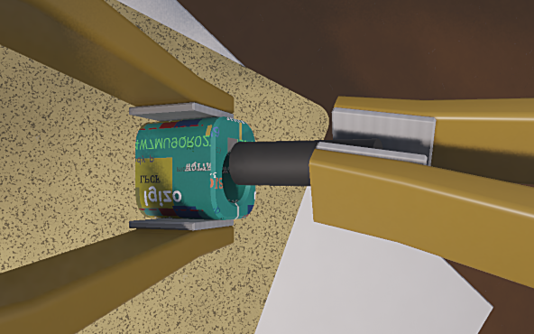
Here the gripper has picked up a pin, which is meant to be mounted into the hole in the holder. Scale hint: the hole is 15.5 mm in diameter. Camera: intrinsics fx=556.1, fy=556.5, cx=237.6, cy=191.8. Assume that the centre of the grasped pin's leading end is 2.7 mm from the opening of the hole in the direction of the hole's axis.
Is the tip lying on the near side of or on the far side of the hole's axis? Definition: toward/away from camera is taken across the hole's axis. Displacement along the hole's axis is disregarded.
Near side

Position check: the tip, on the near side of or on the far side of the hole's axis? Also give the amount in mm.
3 mm to the near side

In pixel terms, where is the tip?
[239, 163]

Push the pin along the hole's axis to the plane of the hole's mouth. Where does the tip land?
[231, 163]

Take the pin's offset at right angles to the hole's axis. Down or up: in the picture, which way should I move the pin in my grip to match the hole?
down

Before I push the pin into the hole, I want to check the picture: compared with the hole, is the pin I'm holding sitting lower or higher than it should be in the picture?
higher

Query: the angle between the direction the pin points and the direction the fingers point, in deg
10.4

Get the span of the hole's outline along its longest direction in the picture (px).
52

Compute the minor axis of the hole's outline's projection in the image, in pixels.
25

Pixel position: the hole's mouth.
[237, 177]

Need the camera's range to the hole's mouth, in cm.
16.4 cm

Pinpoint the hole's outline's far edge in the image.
[249, 176]

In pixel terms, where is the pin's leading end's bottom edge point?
[239, 185]

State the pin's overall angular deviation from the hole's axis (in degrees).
1.4
